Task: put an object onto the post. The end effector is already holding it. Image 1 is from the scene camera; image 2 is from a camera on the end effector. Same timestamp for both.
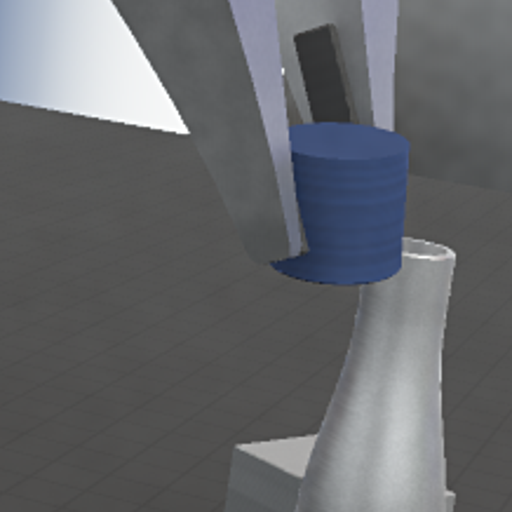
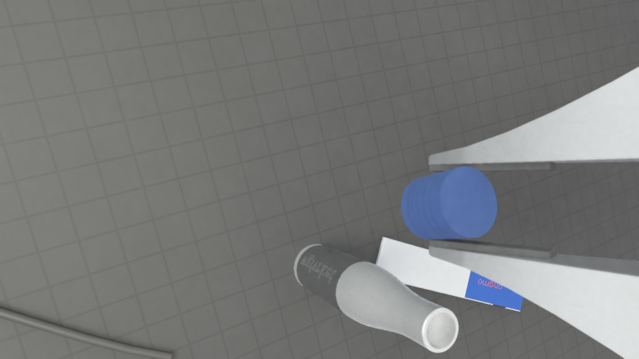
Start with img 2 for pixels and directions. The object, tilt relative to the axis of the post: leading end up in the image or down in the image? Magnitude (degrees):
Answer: Down, 9°

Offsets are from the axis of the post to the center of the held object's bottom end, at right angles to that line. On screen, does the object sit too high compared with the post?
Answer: Yes

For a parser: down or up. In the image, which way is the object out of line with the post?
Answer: up

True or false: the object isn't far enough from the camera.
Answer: True
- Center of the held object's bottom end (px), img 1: (333, 263)
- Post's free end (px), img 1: (411, 246)
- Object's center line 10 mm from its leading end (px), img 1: (338, 185)
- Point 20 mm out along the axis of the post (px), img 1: (433, 106)
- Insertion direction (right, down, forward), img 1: [-0.12, 0.98, 0.18]
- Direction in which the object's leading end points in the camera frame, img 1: [-0.02, 0.96, 0.29]
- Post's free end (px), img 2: (441, 330)
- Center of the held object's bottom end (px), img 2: (427, 208)
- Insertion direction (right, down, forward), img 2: [-0.39, 0.00, 0.92]
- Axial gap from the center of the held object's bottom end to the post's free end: 2.8 mm
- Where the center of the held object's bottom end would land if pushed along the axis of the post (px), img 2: (420, 207)
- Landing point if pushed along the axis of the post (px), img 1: (330, 284)

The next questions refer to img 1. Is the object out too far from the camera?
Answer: No

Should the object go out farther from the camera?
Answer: Yes

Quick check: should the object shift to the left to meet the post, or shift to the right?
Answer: It should shift to the right.
